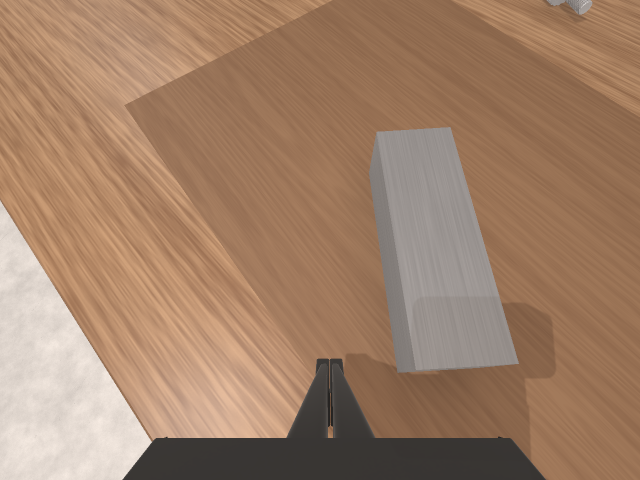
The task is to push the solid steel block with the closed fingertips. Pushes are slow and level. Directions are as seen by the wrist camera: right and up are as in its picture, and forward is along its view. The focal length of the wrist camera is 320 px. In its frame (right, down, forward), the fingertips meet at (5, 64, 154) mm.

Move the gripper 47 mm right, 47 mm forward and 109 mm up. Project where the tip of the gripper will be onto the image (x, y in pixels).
(402, 168)

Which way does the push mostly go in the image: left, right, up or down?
up

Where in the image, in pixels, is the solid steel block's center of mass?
(425, 244)

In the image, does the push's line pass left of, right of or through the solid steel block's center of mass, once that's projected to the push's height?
Left of it

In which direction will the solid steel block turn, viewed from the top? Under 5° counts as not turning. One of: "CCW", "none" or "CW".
CW
